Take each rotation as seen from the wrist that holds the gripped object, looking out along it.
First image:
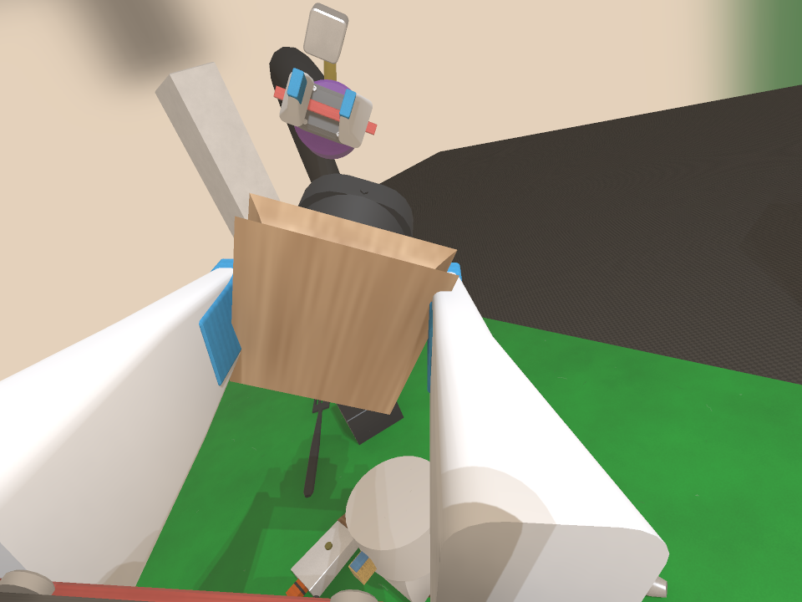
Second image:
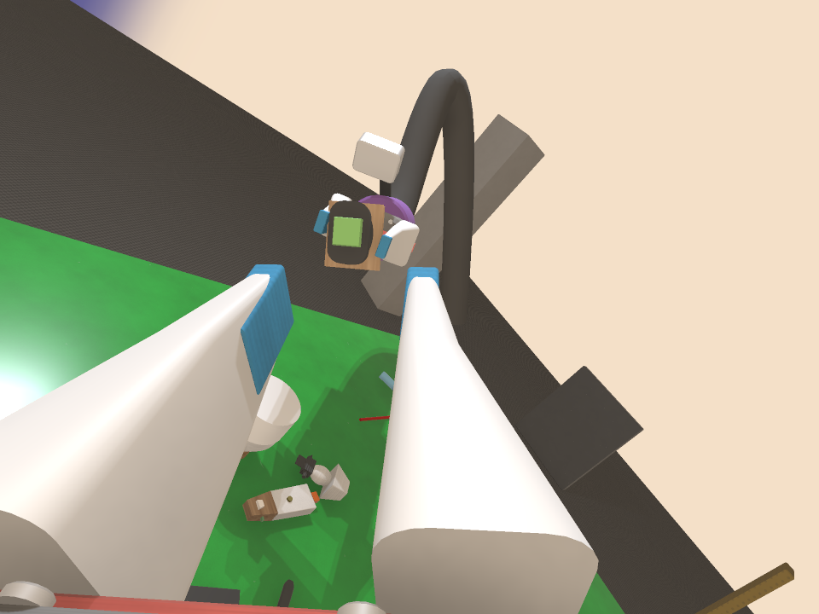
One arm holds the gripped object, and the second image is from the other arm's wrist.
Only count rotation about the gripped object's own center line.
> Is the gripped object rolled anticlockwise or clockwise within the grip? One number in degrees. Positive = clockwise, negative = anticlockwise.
+17
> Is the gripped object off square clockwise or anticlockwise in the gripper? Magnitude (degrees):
17° clockwise
